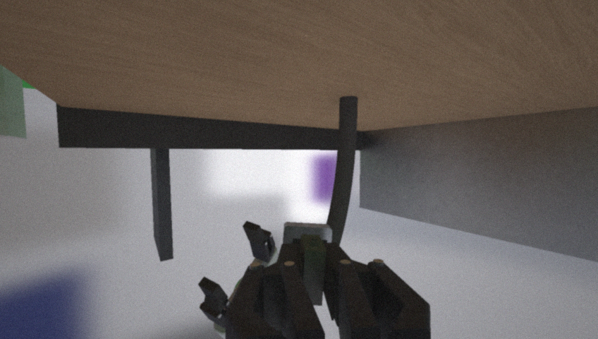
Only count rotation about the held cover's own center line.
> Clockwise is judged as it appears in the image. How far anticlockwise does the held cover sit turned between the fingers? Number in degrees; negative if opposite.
-4
